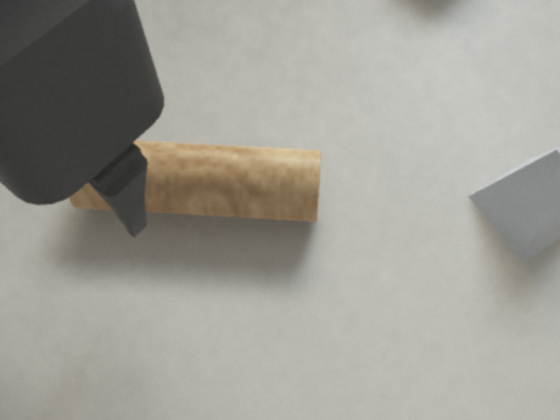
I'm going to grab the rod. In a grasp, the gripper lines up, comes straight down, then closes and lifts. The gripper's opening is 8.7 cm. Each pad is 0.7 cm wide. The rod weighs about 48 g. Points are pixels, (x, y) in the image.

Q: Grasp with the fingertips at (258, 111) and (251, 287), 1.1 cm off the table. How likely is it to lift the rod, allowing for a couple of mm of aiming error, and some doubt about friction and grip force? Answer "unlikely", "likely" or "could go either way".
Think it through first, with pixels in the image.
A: Way in: clear.
The fingers overlap it by 2.1 cm from their tips.
Width at the pads: 3.1 cm
Once gripped, the pads press on it about 5° from head-on.
Weight: about 48 g
Center of mass: (199, 179), 2.4 cm horizontally from the middle of where it's gripped
The pads can hold that.
Answer: likely
